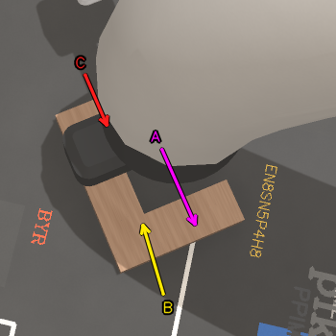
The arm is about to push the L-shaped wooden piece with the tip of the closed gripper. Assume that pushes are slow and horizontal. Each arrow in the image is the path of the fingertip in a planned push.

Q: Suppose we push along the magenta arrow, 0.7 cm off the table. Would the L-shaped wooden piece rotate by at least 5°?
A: Yes.
